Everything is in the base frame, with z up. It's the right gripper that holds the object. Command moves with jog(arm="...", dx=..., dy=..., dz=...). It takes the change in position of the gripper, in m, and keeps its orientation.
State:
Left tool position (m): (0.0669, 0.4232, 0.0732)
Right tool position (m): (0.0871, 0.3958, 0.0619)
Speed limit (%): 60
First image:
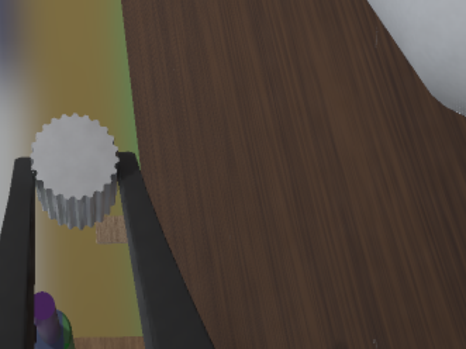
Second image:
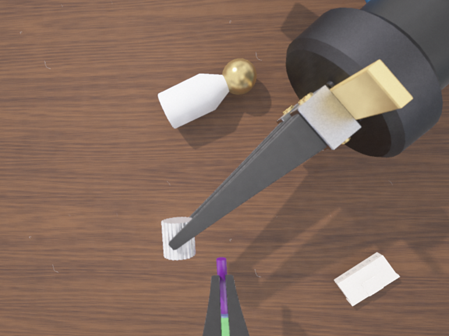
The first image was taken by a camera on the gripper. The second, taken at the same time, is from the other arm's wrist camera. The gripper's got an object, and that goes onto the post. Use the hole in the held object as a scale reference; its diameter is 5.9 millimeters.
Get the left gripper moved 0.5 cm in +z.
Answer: jog(arm="left", dx=0.0000, dy=0.0000, dz=0.0050)
